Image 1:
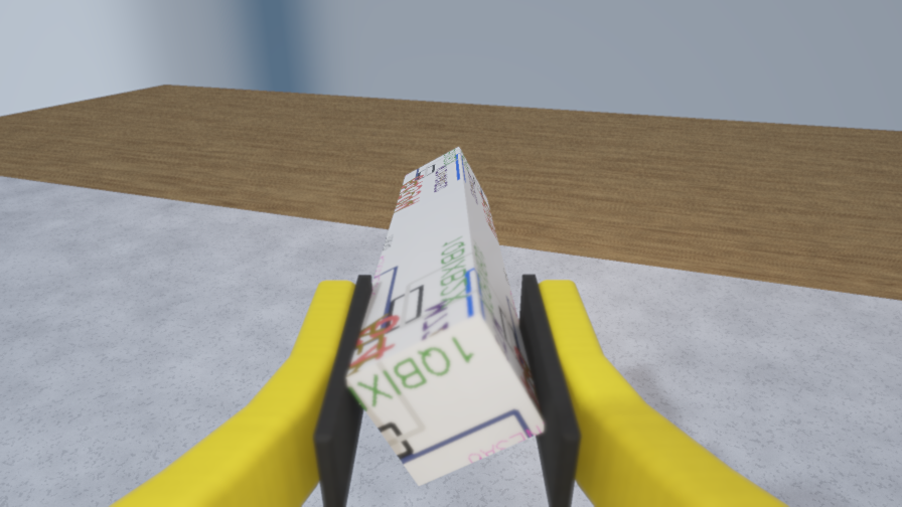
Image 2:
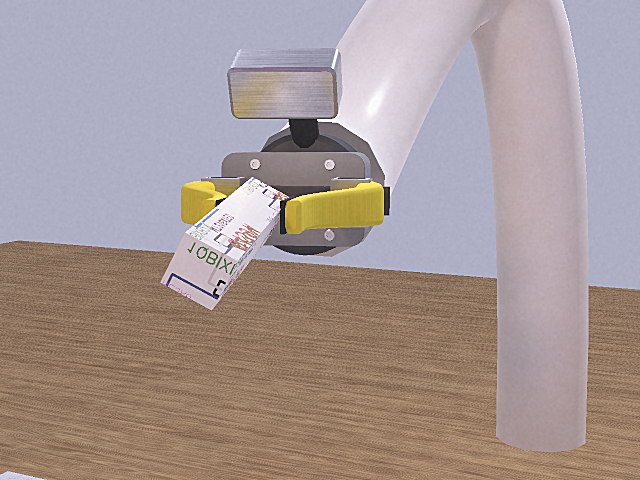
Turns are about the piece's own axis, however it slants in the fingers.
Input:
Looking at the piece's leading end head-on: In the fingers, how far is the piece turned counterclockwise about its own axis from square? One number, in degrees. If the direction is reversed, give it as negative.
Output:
-28
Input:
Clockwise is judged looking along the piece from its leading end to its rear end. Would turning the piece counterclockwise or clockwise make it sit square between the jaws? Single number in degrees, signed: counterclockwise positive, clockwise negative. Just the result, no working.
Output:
28
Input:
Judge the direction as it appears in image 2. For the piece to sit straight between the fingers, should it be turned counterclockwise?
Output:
yes
